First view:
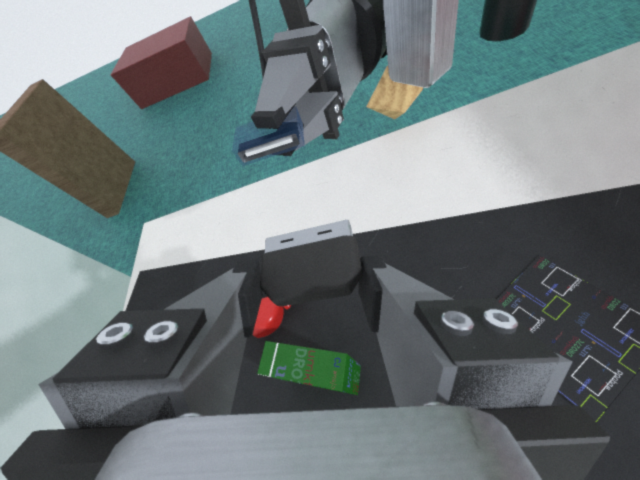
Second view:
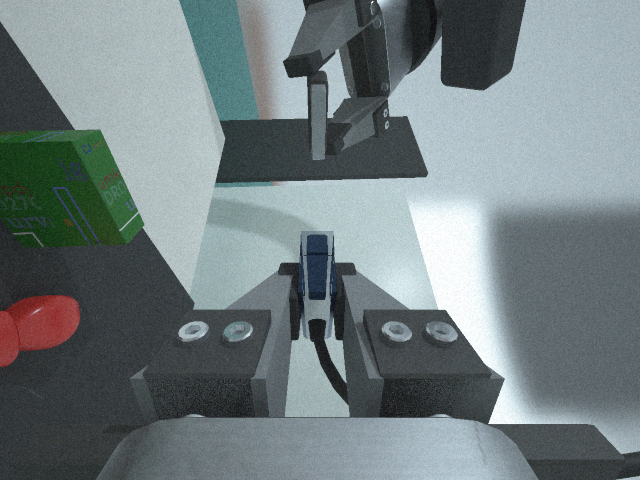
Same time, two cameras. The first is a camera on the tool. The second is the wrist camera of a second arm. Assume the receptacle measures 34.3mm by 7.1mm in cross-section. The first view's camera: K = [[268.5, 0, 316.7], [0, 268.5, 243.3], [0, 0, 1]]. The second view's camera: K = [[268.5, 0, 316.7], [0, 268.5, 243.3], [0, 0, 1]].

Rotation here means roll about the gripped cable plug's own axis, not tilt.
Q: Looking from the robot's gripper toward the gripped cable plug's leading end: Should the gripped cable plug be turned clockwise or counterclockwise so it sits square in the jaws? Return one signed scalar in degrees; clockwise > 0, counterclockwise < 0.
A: 17

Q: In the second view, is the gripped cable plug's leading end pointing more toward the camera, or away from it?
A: Toward

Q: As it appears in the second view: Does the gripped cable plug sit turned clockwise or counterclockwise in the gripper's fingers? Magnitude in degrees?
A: Clockwise, 17 degrees

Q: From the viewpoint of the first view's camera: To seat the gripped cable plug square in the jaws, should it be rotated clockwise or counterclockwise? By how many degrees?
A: Clockwise, 17 degrees

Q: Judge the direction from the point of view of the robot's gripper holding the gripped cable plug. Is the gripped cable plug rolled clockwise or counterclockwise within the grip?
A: Counterclockwise
